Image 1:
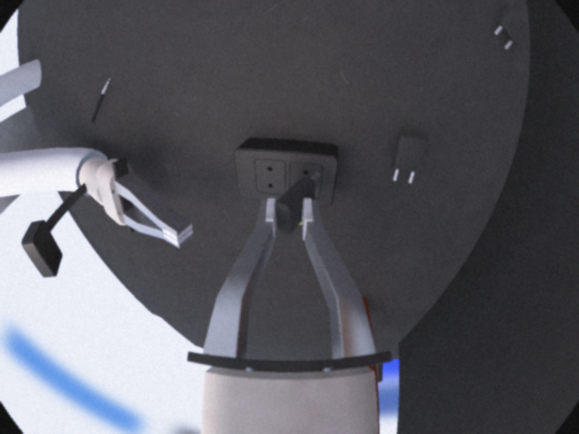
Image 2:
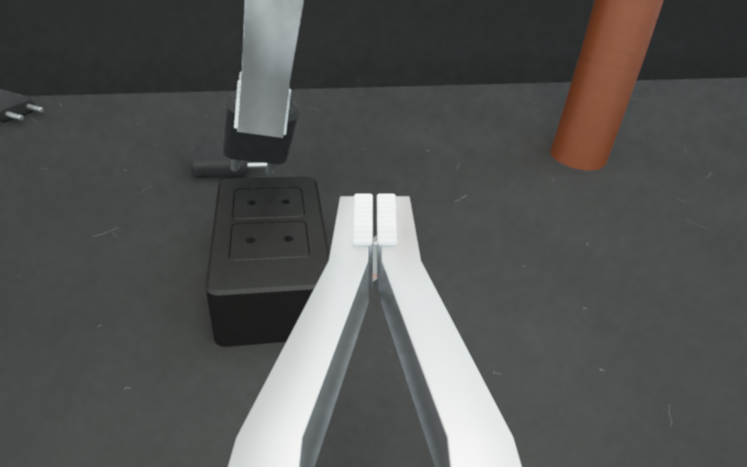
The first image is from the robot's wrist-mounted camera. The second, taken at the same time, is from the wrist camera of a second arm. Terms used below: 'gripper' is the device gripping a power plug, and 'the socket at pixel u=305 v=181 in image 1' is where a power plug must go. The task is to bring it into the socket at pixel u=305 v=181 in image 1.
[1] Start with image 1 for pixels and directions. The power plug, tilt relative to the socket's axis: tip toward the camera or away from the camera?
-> toward
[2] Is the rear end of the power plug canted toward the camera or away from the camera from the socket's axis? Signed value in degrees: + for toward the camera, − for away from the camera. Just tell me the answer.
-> -13
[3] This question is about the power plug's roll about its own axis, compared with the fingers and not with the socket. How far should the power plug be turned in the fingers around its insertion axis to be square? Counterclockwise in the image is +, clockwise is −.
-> -4°
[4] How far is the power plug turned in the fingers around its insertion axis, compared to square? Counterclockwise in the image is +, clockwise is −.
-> 4°
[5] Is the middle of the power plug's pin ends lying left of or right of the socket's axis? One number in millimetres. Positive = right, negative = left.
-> 11.5
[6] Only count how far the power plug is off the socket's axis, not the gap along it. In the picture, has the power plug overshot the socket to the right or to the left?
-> It has overshot to the right.
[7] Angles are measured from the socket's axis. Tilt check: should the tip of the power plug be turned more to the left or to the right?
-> left
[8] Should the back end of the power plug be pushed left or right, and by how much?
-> Right, 23°
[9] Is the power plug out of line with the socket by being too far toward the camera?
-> Yes
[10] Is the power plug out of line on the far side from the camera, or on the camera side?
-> On the camera side, 9.7 mm.
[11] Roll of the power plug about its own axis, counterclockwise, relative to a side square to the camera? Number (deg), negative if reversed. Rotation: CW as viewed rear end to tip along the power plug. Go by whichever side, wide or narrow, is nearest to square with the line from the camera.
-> 30
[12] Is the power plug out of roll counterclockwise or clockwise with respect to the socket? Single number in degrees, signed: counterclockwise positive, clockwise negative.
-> 0
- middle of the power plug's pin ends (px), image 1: (317, 181)
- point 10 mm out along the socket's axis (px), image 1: (303, 186)
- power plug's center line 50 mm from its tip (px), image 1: (284, 217)
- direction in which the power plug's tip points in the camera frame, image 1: [0.57, -0.63, 0.52]
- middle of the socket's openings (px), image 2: (268, 202)
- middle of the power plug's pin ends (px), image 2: (252, 170)
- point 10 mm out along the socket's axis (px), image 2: (267, 187)
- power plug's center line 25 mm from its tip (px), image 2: (257, 142)
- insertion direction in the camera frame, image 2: [-0.08, 0.80, 0.59]
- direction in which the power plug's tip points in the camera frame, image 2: [-0.31, 0.48, 0.82]
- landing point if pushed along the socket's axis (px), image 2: (253, 191)
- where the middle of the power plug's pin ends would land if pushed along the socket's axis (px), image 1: (318, 175)
